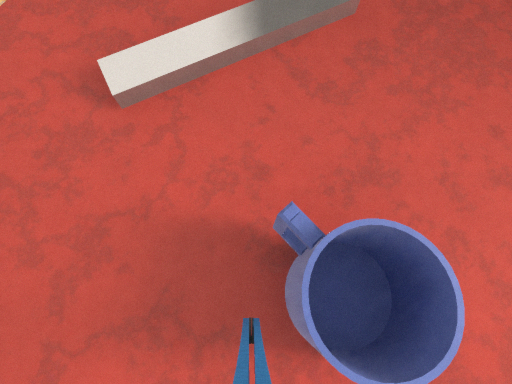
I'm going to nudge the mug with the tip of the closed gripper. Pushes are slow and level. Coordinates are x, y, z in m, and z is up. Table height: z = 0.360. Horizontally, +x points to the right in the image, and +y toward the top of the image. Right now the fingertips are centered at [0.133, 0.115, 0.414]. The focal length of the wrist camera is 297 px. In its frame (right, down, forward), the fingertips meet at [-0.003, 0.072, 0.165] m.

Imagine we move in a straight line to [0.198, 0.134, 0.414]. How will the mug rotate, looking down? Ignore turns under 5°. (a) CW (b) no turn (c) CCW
b

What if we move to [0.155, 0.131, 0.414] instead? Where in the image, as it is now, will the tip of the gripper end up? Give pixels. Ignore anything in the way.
[289, 290]
